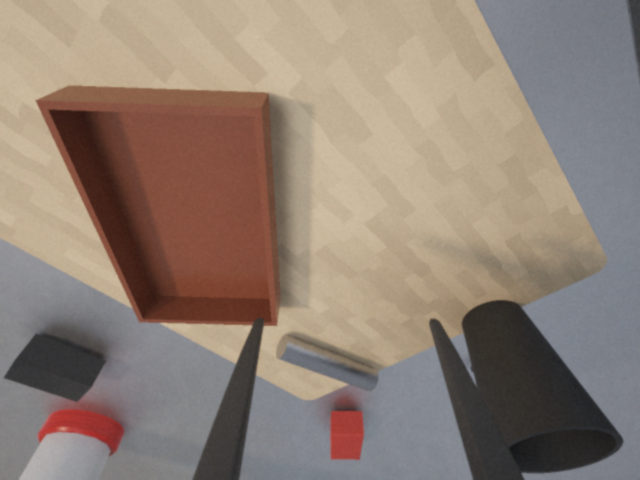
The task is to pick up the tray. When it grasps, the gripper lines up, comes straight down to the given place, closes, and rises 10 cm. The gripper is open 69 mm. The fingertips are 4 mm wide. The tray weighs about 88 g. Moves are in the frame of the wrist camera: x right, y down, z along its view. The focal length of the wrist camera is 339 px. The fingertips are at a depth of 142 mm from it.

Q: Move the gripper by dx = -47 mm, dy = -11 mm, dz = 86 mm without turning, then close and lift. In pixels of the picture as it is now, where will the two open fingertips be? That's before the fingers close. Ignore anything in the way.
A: (214, 273) and (317, 273)

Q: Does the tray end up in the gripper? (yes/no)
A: yes
